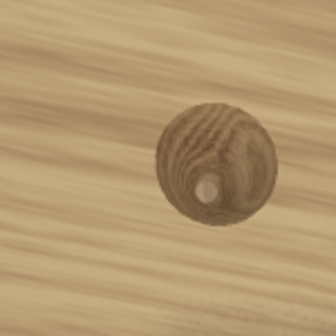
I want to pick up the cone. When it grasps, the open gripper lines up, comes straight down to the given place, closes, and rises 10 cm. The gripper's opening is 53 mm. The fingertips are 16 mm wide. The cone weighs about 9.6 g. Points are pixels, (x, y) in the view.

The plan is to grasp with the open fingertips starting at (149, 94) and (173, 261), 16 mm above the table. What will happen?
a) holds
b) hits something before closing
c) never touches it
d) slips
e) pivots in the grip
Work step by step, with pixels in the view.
Way in: clear.
The fingers overlap it by 7 mm from their tips.
They meet a corner or a slope.
That's too steep for friction to hold.
Answer: d
